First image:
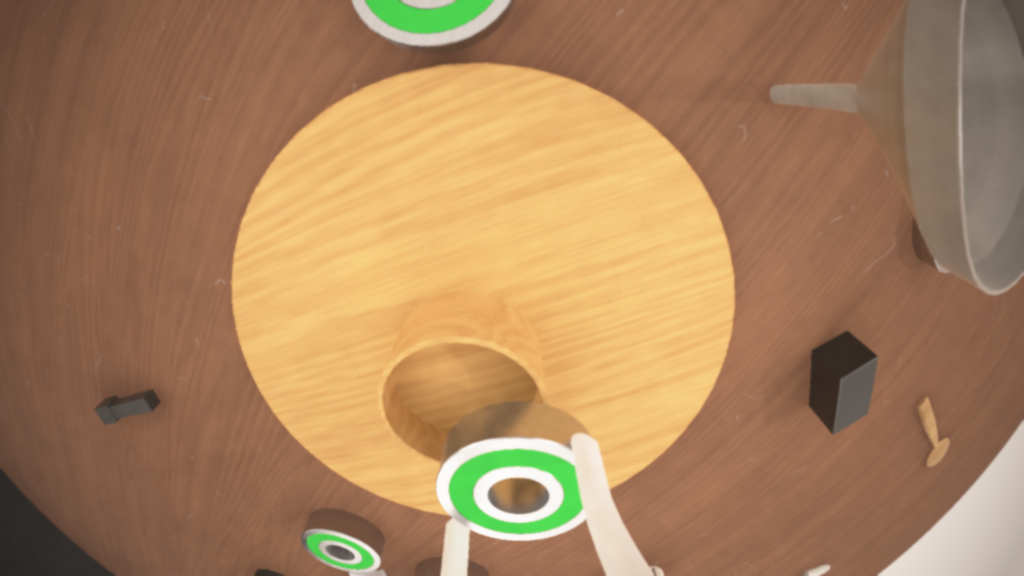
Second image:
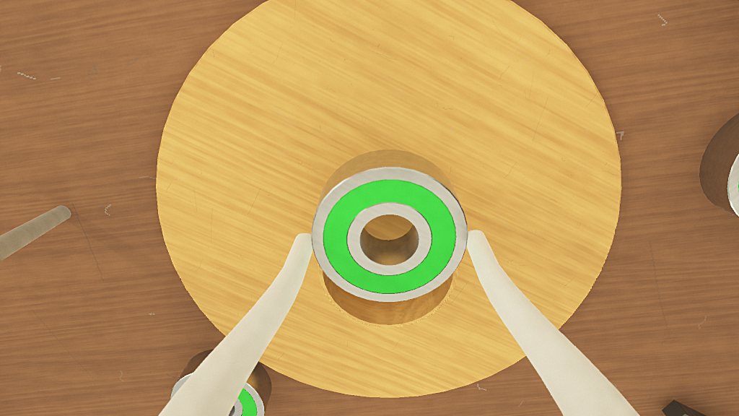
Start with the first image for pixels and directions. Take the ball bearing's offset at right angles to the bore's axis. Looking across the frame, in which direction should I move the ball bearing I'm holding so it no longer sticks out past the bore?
To the left.

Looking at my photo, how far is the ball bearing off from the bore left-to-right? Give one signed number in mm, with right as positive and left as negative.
+16.0 mm

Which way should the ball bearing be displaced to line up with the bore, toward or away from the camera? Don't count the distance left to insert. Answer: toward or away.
toward

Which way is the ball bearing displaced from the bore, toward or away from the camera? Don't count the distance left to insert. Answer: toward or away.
away

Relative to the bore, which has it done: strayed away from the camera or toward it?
away

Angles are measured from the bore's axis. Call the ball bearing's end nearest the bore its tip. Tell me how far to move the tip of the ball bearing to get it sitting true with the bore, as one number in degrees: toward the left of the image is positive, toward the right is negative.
3°

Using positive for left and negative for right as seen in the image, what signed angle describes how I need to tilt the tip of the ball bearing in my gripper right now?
3°

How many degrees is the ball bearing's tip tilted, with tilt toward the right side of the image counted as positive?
3°
